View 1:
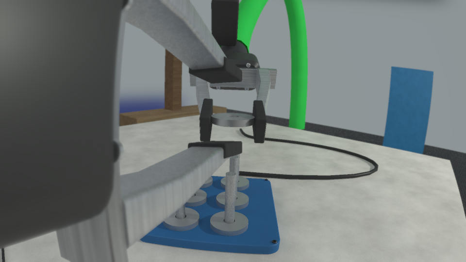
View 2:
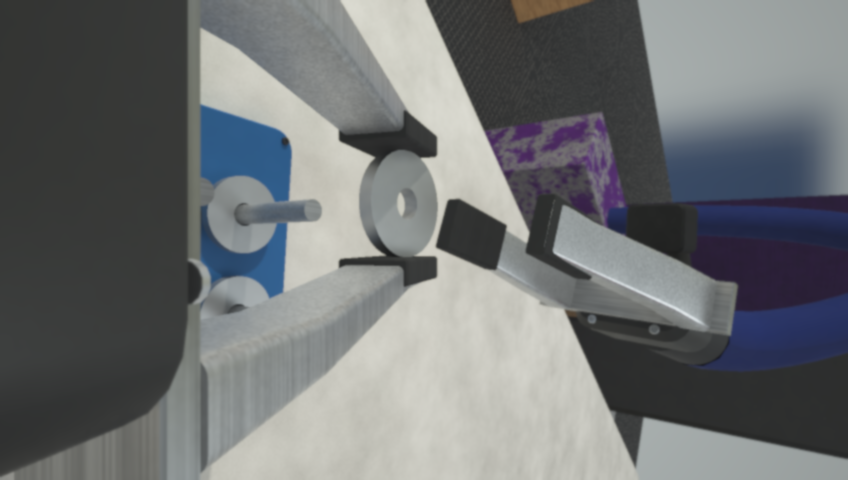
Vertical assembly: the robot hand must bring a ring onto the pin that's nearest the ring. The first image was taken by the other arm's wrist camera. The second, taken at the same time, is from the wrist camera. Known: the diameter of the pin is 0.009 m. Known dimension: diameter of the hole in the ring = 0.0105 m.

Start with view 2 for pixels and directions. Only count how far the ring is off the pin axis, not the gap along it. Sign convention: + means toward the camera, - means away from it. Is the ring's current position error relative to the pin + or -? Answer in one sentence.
The error is +.

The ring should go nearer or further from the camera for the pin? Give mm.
Further, 2.1 mm.

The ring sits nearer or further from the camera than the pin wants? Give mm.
Nearer, 2.1 mm.
